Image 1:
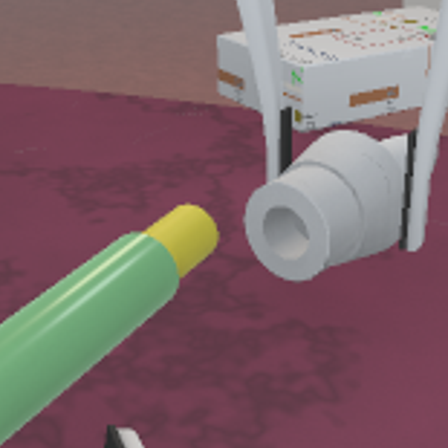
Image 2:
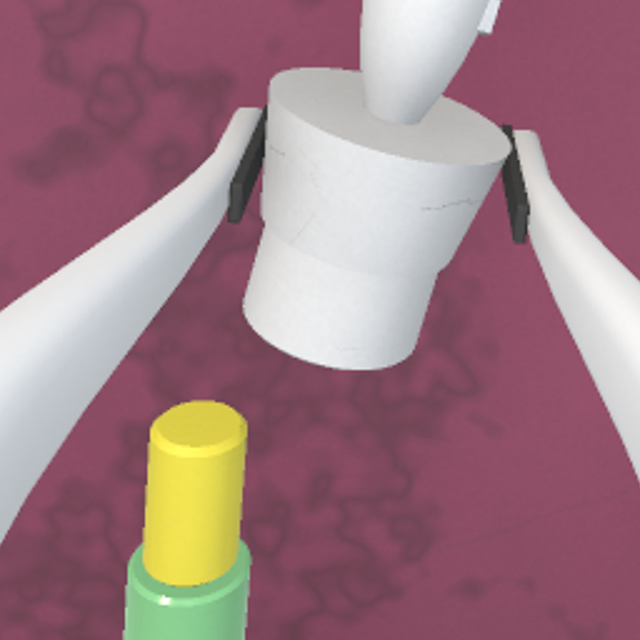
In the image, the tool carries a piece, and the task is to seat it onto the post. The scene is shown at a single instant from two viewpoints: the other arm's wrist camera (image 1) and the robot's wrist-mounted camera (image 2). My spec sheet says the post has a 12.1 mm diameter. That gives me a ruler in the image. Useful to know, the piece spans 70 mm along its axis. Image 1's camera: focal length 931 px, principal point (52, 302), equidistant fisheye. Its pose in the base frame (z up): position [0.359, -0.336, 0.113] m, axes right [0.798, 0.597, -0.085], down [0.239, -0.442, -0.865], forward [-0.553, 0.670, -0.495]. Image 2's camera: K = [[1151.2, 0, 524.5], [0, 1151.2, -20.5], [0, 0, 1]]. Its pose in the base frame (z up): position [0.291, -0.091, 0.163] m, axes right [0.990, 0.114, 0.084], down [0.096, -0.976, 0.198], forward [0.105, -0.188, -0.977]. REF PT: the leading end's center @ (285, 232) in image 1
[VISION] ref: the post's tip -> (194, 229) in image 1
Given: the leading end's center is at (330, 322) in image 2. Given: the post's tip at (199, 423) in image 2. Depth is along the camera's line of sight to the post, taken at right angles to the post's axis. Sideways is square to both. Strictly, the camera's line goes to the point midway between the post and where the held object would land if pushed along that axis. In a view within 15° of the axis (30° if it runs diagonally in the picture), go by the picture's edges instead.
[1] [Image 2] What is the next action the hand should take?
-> Tilt the piece's back end 11° to the left, pivoting on its leading end. Shift the piece 16 mm to the left and 2 mm nearer to the camera. Then guide it straight on.
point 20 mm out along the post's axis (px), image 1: (236, 196)
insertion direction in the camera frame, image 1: [-0.60, 0.44, -0.67]
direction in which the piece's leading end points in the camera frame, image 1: [-0.73, 0.38, -0.56]
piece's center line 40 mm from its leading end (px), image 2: (415, 35)
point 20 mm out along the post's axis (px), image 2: (209, 279)
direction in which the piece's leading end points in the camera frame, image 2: [-0.29, 0.94, 0.15]
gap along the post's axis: 14 mm
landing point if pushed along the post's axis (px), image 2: (321, 415)
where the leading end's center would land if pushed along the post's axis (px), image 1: (259, 257)
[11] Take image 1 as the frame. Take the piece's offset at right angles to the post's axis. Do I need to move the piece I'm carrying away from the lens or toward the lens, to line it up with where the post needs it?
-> I need to move it away from the lens.
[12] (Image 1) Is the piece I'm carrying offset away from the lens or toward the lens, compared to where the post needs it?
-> It's offset toward the lens.
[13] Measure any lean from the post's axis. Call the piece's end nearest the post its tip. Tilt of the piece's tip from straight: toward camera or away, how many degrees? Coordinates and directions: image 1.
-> Away, 7°
